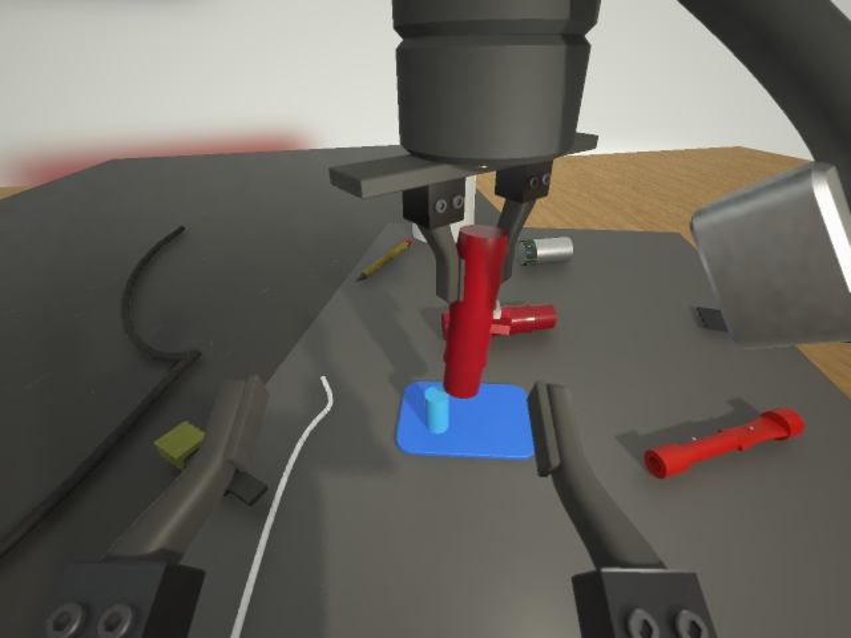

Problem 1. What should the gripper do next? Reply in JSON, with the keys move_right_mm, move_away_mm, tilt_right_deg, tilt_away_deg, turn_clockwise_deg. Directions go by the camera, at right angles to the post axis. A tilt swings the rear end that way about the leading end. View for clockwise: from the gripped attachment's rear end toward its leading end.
{"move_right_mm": -13.1, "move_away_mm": 0.5, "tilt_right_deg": -6, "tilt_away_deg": -5, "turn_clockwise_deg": 0}
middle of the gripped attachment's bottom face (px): (460, 387)
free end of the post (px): (436, 394)
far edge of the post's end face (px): (437, 386)
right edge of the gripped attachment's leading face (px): (479, 389)
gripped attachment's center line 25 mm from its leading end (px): (466, 348)
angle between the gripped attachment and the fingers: 7°
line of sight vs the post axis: 47°
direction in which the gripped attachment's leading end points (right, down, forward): [-0.07, 0.88, 0.47]
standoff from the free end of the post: 6 mm
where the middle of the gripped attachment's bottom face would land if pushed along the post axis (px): (460, 395)
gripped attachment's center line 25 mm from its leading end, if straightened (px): (462, 350)
